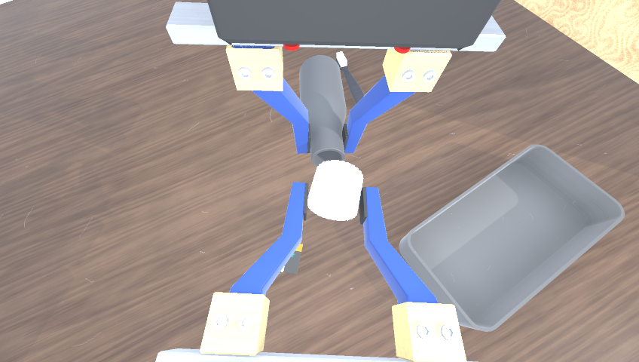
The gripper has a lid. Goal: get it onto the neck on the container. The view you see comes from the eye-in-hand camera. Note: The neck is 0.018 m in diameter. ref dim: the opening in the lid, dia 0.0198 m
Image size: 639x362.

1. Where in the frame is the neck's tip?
(328, 159)

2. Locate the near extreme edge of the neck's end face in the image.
(326, 148)

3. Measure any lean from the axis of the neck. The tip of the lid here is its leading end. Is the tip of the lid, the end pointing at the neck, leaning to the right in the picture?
Yes

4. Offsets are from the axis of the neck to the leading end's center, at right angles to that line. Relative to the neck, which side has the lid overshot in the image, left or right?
Right

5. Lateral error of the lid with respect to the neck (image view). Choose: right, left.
Right

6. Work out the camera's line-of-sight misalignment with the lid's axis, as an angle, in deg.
54.9

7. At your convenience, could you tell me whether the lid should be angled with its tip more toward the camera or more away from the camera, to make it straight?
Toward

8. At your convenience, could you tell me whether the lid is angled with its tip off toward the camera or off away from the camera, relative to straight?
Away

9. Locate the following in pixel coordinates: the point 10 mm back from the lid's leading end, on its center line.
(335, 192)

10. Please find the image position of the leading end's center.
(339, 175)

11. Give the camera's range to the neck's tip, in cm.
13.1 cm

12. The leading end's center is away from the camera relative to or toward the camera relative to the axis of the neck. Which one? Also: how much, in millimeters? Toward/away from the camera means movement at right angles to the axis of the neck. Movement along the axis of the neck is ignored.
1.0 mm toward

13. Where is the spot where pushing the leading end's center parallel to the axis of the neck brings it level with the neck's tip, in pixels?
(337, 157)

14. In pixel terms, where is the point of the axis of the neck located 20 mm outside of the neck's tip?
(331, 192)

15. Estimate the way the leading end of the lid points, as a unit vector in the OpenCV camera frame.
[0.24, -0.81, 0.54]
